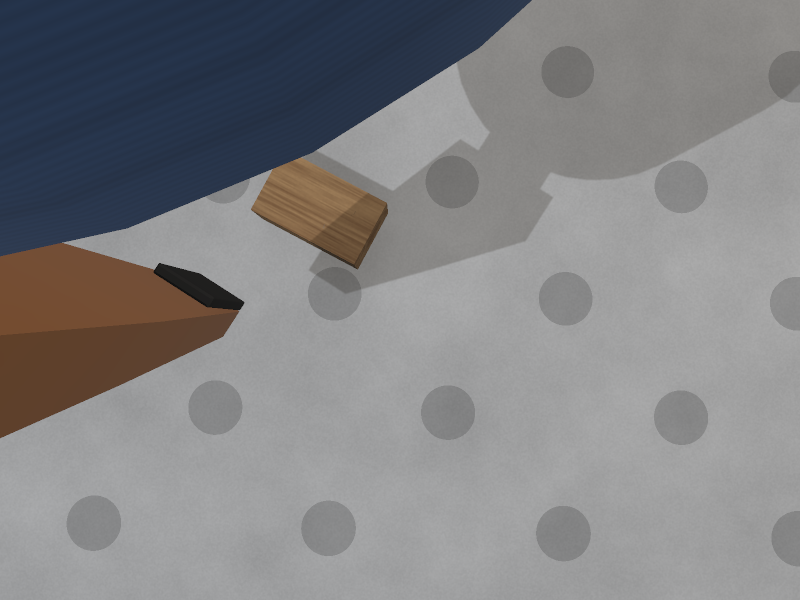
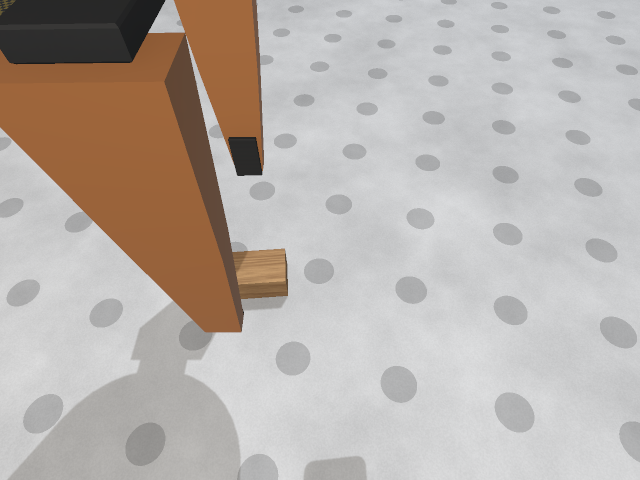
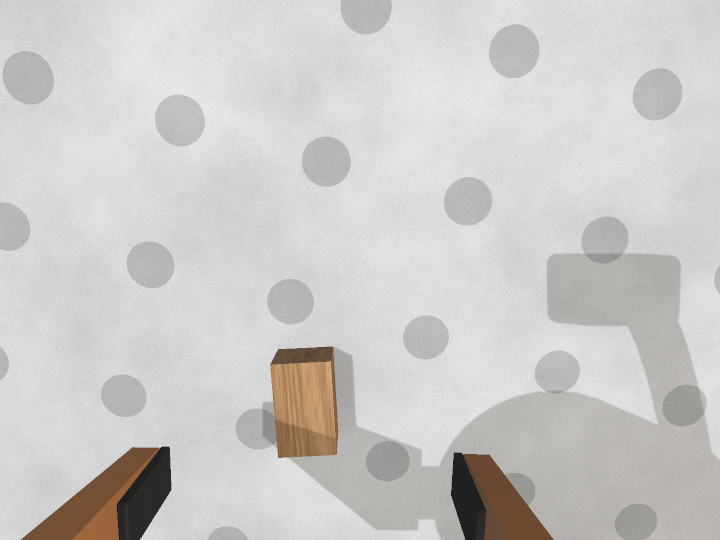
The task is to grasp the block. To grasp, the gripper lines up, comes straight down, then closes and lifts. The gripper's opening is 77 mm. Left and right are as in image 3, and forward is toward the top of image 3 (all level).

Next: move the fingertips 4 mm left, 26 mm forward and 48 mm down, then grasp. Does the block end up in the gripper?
No.

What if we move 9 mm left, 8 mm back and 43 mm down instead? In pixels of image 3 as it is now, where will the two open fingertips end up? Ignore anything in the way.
[196, 419] and [403, 423]

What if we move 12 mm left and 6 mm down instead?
[138, 455] and [406, 460]

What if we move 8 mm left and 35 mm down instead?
[189, 409] and [409, 413]
